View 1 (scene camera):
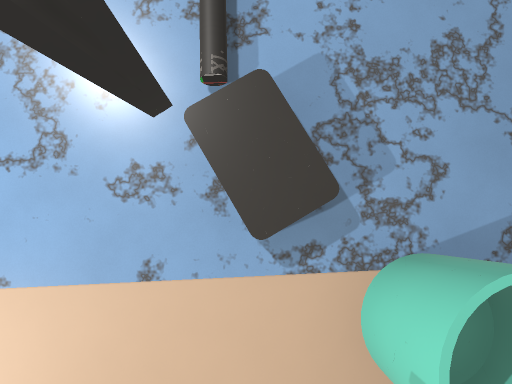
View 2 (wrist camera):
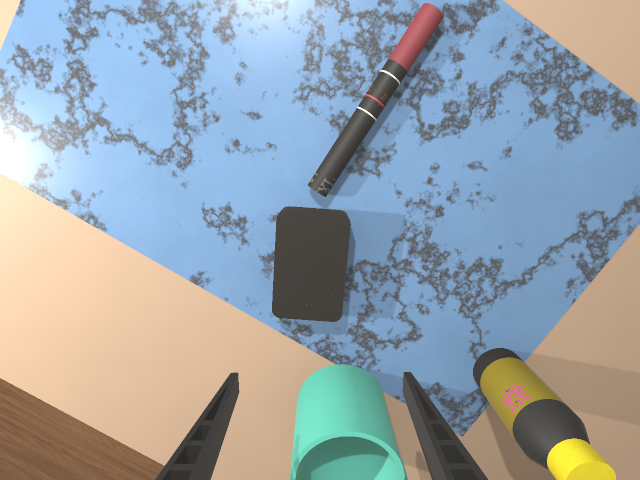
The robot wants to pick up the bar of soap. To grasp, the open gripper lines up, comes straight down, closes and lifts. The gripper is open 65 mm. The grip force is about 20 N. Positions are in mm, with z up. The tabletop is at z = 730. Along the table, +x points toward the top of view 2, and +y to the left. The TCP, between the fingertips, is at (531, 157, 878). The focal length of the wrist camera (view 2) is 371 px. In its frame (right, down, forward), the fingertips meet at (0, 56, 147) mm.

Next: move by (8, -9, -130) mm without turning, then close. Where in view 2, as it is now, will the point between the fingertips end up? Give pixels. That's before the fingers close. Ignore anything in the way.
(332, 266)

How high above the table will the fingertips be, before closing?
18 mm

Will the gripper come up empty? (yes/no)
yes
